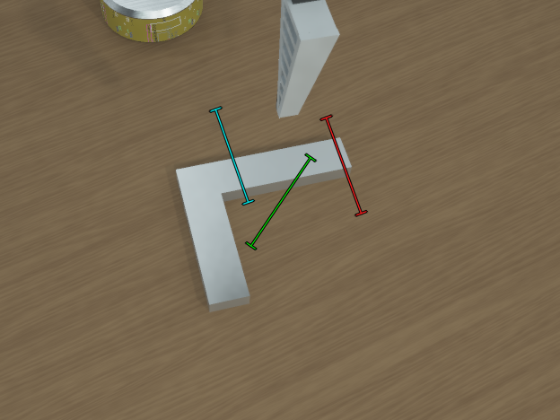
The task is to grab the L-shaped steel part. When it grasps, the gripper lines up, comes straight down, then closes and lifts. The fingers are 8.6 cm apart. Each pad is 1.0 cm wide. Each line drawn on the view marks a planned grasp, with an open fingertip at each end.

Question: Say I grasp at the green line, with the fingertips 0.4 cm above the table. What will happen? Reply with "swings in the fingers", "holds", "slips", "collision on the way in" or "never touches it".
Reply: collision on the way in
